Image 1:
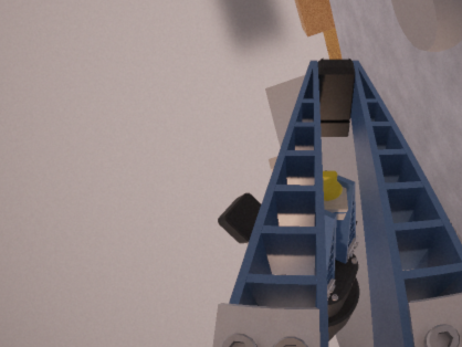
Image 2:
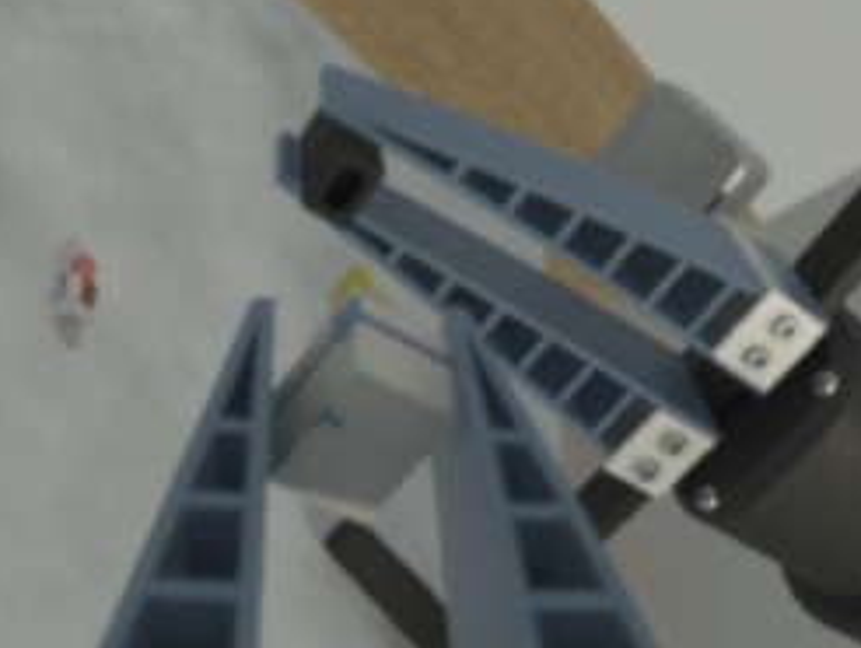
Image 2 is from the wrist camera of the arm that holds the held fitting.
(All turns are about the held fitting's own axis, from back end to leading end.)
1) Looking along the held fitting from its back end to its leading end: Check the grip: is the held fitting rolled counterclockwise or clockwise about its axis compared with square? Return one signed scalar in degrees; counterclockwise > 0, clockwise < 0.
-29
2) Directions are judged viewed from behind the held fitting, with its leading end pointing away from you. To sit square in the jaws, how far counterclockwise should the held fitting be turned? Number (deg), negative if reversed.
29
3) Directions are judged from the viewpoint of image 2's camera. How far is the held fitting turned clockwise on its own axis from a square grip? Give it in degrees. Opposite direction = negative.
29
